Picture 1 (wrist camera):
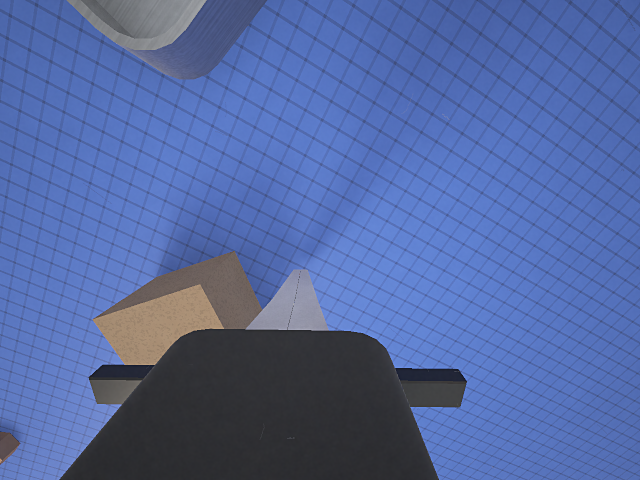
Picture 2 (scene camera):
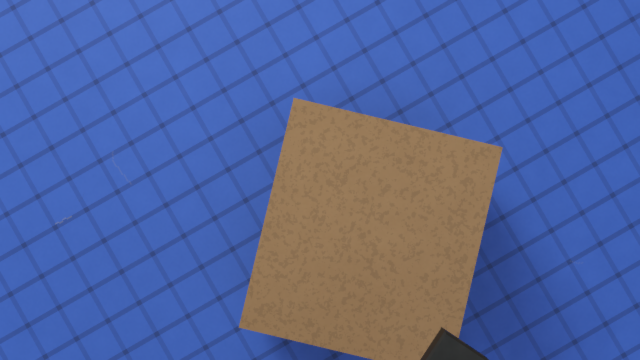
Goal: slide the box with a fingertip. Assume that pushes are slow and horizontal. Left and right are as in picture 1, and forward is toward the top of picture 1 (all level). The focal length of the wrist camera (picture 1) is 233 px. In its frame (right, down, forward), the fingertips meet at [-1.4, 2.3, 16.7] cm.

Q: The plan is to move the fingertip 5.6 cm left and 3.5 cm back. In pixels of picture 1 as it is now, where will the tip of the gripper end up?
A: [227, 314]

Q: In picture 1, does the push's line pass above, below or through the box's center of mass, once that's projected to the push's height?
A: Below it

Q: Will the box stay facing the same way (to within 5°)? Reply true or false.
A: false
